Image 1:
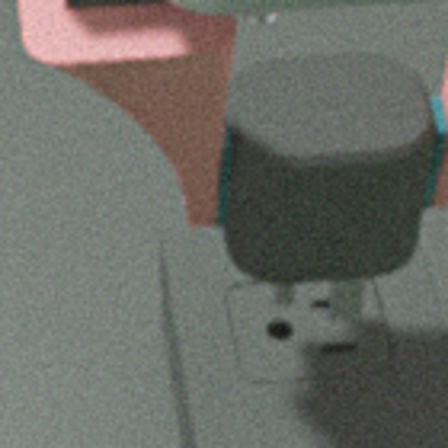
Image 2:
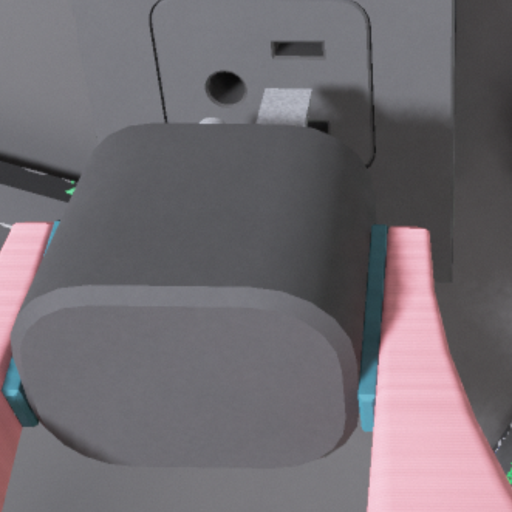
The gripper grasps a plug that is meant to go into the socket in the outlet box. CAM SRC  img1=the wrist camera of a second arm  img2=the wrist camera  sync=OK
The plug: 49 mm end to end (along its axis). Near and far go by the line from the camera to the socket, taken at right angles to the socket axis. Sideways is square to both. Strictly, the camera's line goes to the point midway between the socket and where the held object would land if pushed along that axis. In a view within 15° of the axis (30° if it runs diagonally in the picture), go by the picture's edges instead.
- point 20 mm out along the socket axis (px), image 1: (314, 251)
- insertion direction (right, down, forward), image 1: [-0.03, 0.64, 0.77]
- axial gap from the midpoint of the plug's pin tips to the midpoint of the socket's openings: 10 mm
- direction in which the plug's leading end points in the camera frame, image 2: [0.01, -0.64, 0.77]
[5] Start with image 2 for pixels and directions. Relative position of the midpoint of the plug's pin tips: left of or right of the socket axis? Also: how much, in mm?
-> 0 mm
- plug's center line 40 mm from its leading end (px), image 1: (326, 143)
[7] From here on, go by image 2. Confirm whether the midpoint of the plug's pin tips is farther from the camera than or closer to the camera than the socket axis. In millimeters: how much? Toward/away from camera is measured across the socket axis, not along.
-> farther, 1 mm
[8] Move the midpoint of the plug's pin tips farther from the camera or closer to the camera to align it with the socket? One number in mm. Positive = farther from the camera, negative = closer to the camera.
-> -1
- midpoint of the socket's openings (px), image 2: (266, 89)
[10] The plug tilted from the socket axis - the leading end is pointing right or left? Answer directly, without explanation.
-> left
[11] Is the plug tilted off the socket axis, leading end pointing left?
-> yes
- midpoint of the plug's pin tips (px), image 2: (256, 130)
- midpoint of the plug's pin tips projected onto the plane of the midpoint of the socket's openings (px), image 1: (310, 331)
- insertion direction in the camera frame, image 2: [0.01, -0.57, 0.82]
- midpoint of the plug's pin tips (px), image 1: (312, 296)
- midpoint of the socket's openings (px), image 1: (309, 327)
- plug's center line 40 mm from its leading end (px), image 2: (203, 330)
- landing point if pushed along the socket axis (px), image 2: (267, 98)
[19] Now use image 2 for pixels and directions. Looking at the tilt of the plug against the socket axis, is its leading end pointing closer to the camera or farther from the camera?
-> closer
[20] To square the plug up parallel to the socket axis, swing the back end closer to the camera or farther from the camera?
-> closer
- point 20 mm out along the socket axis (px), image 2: (243, 159)
